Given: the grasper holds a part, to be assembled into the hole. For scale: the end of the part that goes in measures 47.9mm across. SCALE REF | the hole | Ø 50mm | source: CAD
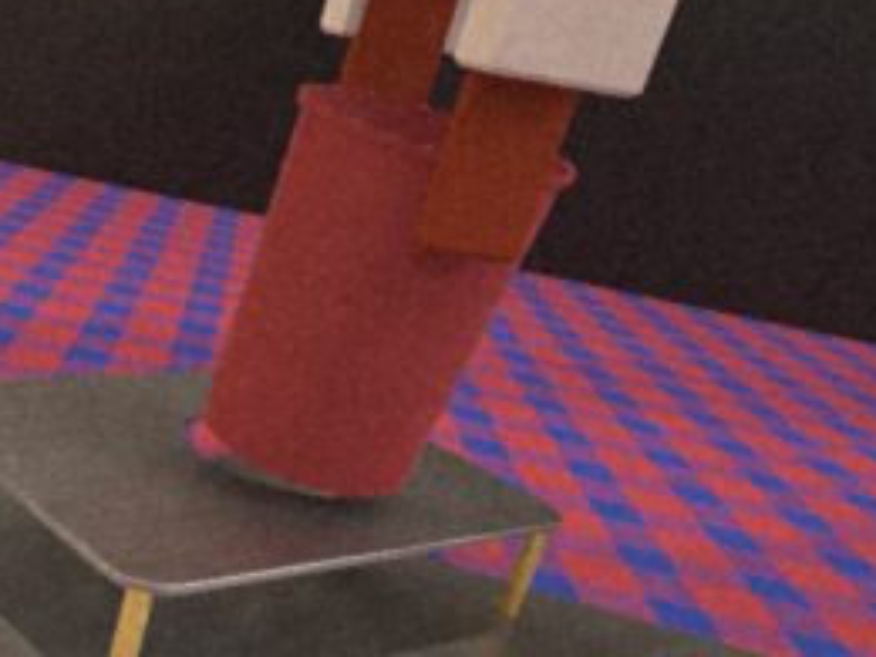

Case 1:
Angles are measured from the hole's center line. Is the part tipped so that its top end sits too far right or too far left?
right

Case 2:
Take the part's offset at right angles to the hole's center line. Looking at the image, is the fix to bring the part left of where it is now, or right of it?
The fix is to bring it left.

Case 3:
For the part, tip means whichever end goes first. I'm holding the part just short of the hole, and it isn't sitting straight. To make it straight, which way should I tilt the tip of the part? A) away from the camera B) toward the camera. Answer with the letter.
B

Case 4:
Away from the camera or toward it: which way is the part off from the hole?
toward

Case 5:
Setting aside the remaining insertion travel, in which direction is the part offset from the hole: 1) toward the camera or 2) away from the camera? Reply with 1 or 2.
1
